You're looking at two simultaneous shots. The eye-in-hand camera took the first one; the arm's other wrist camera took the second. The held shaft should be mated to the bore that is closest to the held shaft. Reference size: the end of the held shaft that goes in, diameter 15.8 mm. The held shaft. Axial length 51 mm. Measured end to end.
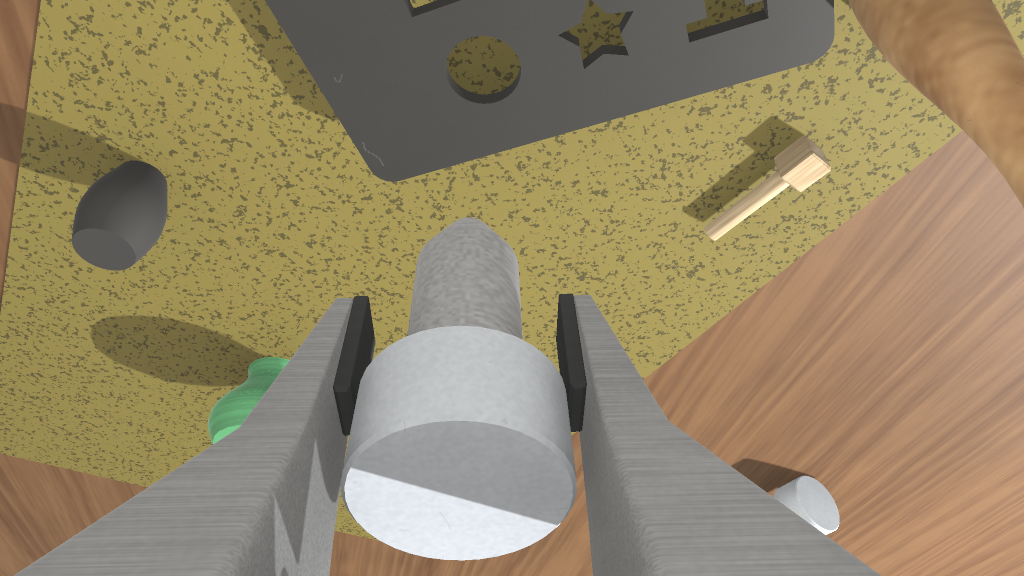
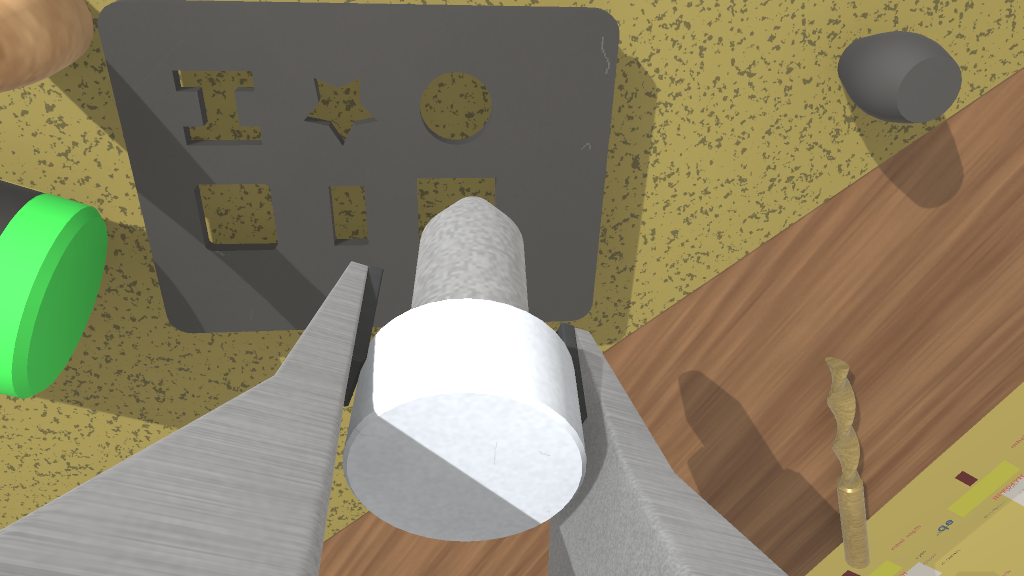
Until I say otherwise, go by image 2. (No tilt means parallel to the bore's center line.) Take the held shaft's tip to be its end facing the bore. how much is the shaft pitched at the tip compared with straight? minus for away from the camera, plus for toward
+8°
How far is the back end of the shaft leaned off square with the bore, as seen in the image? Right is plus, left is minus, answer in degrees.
-6°
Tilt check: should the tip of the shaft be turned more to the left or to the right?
left
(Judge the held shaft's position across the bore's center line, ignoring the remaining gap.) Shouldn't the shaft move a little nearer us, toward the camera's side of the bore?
Yes
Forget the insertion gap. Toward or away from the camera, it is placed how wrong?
Too far away from the camera
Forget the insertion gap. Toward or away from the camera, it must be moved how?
Toward the camera
